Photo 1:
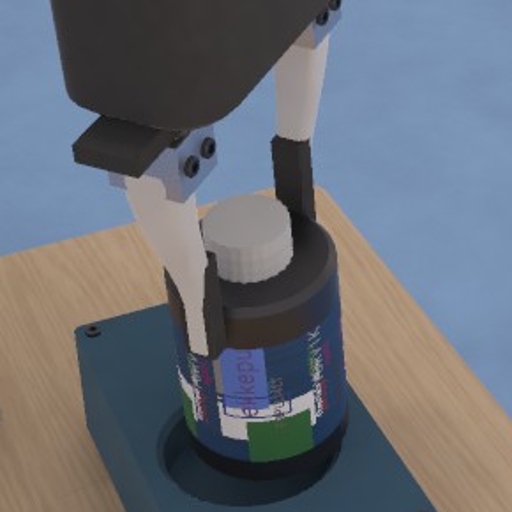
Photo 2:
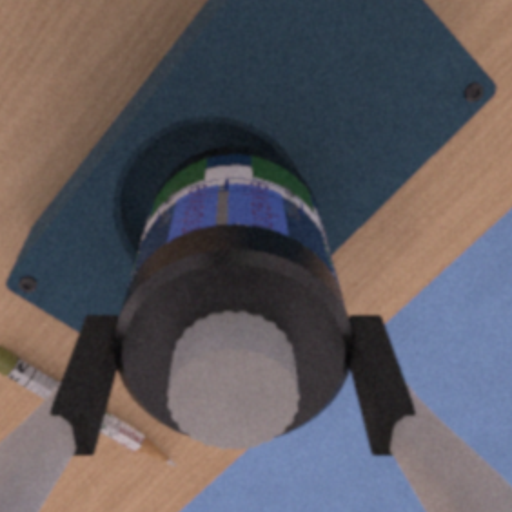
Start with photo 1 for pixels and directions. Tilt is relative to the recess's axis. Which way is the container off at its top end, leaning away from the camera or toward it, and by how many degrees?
Toward the camera, 5.2°

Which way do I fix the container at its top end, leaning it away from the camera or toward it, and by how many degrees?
Away from the camera, 5.2°

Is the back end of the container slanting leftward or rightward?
It slants leftward.

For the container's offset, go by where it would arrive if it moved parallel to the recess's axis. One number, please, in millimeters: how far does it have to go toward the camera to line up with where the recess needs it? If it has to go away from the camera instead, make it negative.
+4.3 mm

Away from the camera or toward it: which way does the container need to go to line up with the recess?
toward

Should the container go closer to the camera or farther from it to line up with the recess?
Closer

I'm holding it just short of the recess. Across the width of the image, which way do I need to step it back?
To the left.

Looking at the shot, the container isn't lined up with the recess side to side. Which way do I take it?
Left

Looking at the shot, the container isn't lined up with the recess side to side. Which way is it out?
Right
